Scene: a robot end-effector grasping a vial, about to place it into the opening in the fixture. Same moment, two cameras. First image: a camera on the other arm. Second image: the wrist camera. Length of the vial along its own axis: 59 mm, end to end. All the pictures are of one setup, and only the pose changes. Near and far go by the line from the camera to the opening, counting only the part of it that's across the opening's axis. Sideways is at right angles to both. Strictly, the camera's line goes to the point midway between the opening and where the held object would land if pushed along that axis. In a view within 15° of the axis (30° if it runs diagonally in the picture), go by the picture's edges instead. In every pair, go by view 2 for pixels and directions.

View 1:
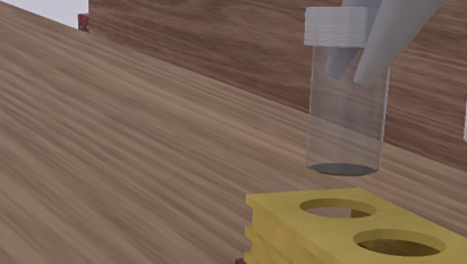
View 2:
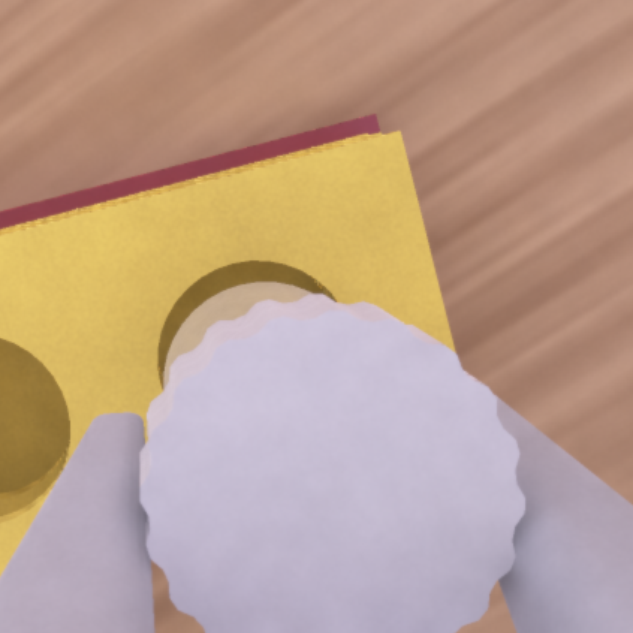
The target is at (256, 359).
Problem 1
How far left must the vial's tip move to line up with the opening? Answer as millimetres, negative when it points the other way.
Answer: -0.5
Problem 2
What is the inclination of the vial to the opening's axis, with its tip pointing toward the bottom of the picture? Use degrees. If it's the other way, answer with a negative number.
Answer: 0
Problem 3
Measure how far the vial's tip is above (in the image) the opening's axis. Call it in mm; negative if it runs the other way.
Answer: -0.4

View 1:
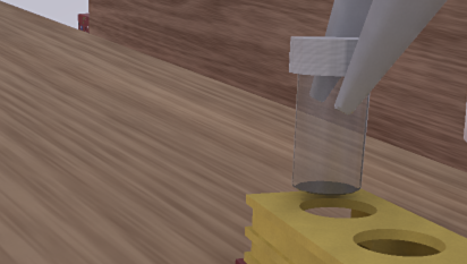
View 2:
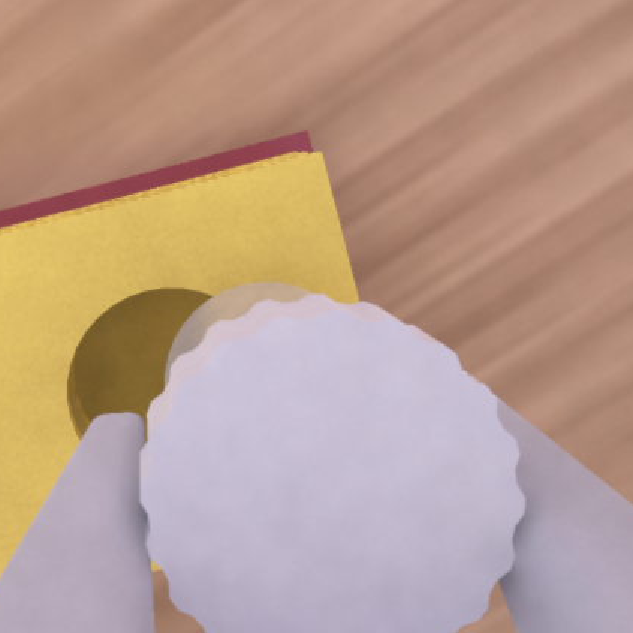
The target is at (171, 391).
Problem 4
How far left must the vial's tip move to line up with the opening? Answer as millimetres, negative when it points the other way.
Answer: +13.1
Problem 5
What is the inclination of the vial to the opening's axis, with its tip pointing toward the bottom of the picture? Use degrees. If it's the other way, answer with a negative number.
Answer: 0
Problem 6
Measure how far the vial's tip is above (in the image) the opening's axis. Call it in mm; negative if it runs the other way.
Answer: +2.7

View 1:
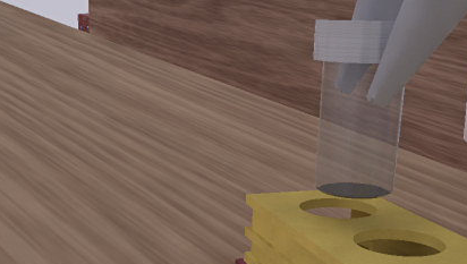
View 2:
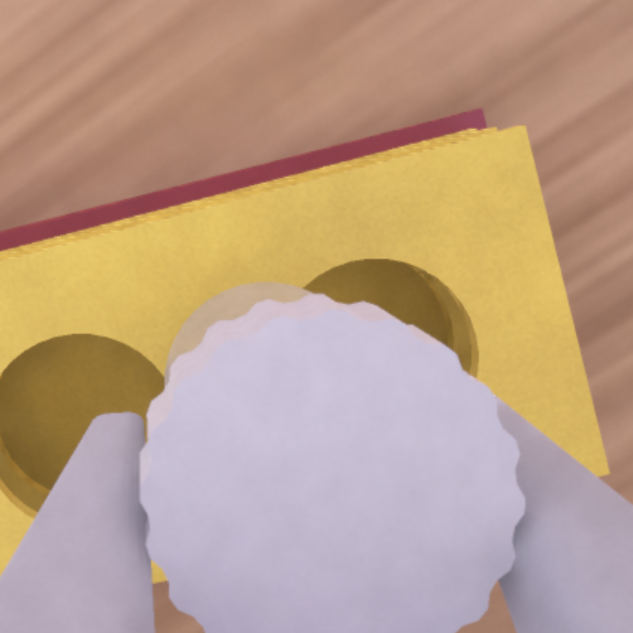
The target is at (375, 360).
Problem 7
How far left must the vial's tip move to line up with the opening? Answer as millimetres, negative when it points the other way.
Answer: -17.6
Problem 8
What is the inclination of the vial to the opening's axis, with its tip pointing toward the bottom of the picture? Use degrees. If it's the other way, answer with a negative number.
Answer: 0
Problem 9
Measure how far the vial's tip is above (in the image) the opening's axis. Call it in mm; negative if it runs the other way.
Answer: -1.2

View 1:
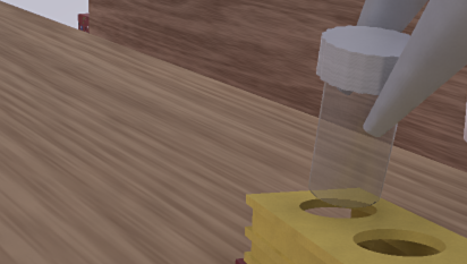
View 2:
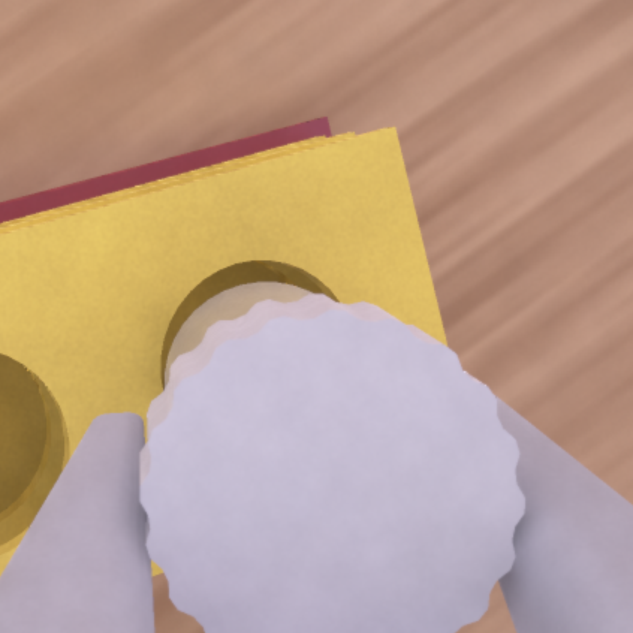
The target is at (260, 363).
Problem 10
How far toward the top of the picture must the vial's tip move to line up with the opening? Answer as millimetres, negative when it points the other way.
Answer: +2.1
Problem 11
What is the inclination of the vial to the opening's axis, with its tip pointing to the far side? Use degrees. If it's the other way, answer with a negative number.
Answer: +13
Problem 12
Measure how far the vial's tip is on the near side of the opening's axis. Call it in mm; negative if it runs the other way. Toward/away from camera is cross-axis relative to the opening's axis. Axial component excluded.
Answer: +1.3

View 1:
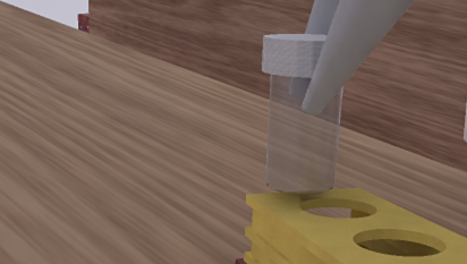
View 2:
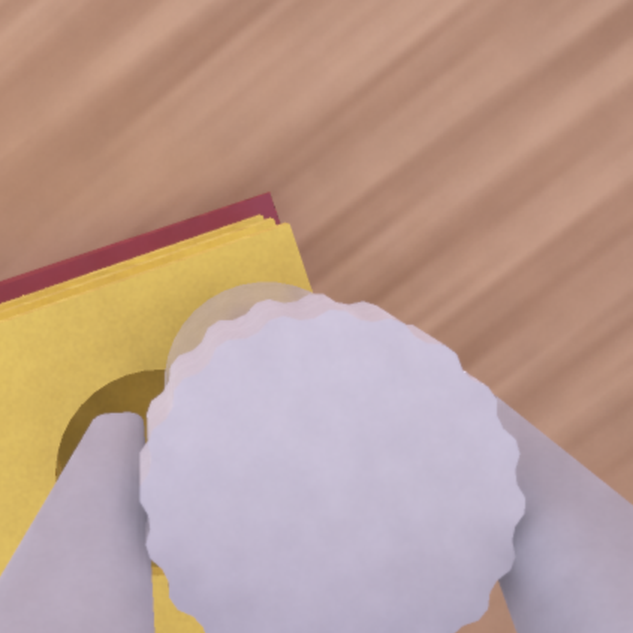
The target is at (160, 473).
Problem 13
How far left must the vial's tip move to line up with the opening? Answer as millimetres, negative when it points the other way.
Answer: +14.5
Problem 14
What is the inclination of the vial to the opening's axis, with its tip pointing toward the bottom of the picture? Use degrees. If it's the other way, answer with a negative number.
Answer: 0
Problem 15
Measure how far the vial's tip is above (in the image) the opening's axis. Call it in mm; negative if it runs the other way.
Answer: +14.6

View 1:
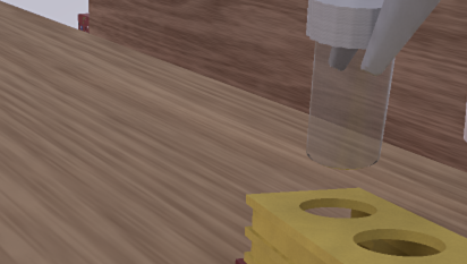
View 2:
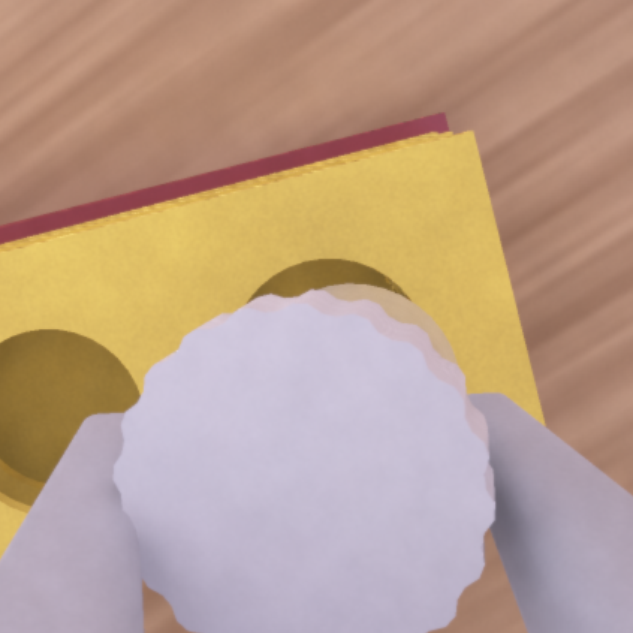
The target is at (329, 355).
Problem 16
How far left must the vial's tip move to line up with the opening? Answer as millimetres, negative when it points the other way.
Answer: +1.0
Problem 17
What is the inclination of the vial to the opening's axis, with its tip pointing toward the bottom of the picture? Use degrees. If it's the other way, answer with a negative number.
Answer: +1
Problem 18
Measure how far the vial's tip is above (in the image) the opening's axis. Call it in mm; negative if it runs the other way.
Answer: -0.4
